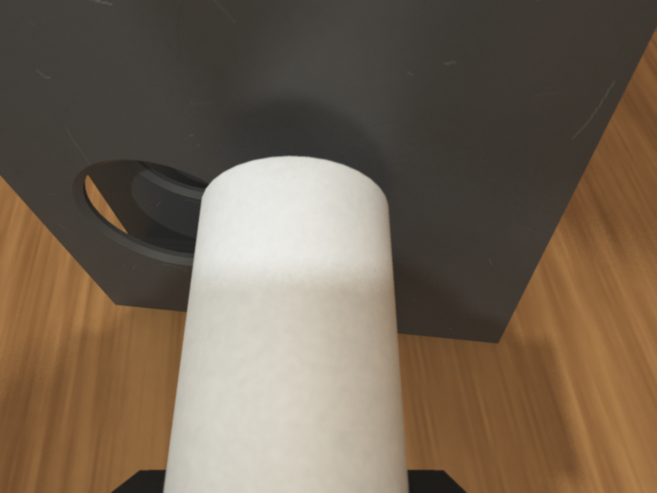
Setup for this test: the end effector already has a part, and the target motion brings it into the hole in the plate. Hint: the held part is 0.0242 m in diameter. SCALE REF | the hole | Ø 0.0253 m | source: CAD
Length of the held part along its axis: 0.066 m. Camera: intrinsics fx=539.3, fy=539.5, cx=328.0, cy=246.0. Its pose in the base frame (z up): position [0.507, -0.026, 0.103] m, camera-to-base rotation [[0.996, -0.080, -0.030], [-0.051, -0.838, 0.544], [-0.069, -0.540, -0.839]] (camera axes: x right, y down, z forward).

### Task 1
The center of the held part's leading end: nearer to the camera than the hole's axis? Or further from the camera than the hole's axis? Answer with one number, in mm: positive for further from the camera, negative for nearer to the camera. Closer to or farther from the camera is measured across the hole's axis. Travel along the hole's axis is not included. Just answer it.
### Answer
-17
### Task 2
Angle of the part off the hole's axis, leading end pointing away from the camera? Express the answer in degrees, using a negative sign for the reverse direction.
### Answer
0
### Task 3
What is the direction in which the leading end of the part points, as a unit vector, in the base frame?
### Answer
[0.05, 1.00, 0.06]
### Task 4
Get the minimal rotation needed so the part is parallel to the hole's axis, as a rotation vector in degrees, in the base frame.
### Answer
[-4, 1, -8]
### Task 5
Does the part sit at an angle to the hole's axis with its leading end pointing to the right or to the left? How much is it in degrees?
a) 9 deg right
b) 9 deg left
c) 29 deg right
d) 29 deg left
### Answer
b
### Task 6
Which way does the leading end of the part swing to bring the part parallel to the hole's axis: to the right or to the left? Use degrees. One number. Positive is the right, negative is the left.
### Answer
9
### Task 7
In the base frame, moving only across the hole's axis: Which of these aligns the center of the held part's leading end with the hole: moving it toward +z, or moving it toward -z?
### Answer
-z
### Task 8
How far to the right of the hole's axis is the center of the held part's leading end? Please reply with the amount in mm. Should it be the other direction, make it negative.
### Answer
17
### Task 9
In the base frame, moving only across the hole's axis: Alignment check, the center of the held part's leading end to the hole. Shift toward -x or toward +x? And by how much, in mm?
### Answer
22 mm -x
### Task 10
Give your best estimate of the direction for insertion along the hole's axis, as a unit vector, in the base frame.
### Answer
[0.19, 0.98, 0.00]
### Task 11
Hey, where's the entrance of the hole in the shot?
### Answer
[164, 220]
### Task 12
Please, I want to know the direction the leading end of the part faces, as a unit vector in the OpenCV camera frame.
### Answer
[-0.01, -0.87, 0.49]
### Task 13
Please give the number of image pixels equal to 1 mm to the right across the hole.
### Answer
6.7
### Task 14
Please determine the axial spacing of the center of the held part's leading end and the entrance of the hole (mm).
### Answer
4
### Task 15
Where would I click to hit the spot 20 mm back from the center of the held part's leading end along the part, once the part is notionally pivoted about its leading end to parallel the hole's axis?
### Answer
[264, 360]
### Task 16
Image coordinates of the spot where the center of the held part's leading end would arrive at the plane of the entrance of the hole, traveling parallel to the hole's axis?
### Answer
[300, 190]
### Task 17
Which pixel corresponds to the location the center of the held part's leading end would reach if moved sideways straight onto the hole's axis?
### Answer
[156, 241]
